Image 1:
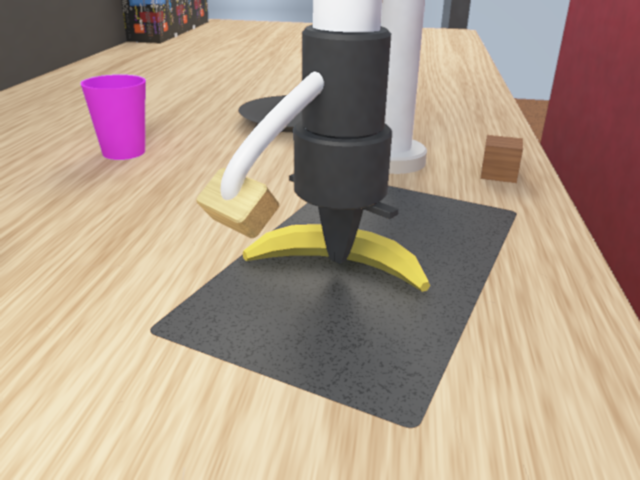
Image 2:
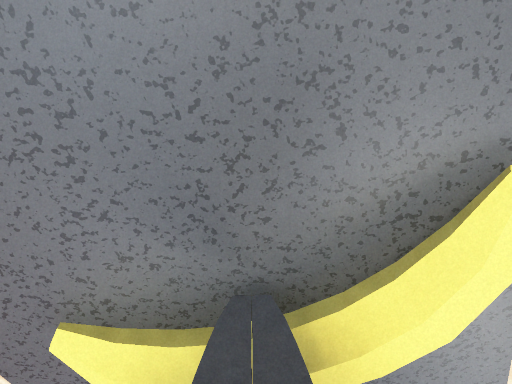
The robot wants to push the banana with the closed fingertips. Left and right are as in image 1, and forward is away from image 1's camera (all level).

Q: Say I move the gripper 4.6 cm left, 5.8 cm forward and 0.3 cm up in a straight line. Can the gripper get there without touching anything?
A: No
